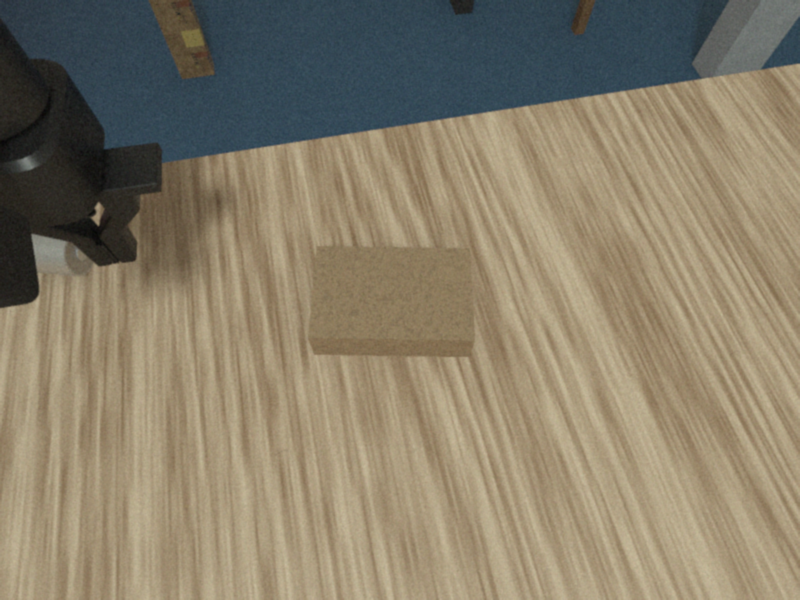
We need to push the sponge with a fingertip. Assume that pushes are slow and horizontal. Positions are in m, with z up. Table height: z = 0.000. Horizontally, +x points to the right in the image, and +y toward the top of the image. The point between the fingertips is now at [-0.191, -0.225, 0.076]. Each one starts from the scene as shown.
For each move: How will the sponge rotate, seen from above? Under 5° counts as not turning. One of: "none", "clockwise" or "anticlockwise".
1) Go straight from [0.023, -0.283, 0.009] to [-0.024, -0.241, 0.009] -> anticlockwise
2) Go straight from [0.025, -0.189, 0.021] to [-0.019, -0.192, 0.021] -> anticlockwise
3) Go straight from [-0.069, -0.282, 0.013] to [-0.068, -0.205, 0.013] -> clockwise
